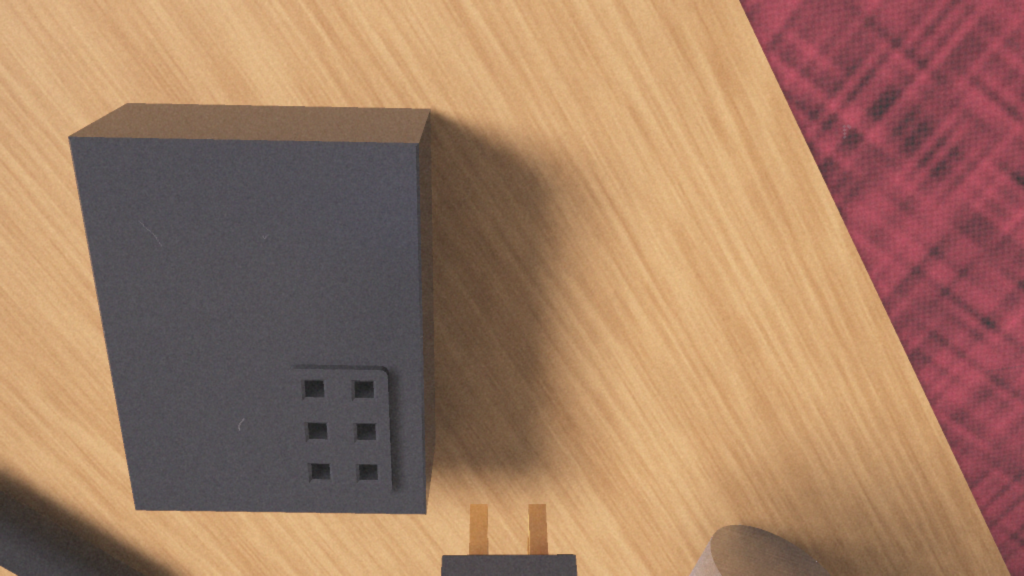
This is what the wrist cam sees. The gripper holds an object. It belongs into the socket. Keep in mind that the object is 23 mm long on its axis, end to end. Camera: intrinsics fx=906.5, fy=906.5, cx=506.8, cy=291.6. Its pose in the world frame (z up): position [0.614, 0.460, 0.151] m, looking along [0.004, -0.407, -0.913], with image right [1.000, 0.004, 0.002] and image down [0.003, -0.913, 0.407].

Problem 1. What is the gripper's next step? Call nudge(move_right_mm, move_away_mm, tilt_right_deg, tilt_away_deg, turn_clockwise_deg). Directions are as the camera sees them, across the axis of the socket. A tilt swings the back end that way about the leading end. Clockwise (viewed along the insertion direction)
nudge(-27.6, -0.1, -3, -17, 1)
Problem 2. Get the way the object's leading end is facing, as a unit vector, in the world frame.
[-0.01, 0.29, -0.96]
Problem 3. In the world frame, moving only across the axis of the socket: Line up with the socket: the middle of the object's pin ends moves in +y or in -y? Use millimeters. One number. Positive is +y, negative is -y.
4.3
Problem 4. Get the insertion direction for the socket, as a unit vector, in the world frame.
[0.00, 0.00, -1.00]
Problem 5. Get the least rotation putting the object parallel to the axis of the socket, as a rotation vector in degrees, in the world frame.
[-17, 0, 0]
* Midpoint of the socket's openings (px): (341, 433)
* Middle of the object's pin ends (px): (507, 542)
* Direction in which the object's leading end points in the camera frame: [-0.01, -0.65, 0.76]
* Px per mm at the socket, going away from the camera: 5.1
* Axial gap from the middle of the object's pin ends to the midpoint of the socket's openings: 21.9 mm
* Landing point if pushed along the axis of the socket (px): (507, 455)
